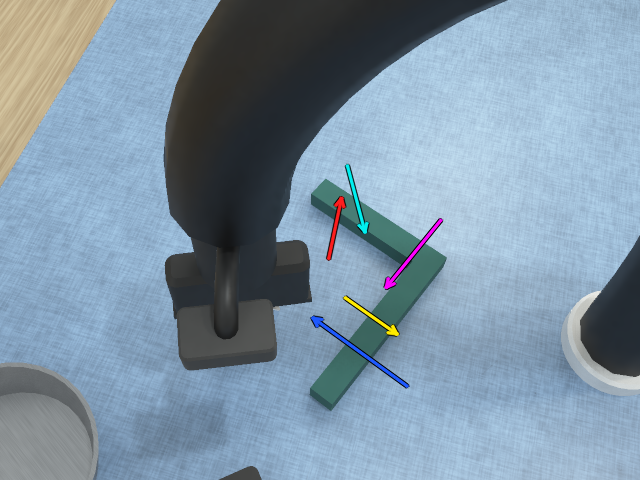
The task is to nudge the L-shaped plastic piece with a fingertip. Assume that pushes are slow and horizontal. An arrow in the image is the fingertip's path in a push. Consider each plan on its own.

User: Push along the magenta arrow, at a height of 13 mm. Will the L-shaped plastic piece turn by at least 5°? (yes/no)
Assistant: yes

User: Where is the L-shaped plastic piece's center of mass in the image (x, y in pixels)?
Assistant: [375, 281]

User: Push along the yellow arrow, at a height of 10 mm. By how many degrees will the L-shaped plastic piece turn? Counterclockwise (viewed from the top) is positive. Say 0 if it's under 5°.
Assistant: 15

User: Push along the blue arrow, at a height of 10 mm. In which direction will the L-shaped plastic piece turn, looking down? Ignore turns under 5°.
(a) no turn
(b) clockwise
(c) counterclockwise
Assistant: b

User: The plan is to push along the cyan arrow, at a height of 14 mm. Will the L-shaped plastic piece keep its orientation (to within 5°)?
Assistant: No
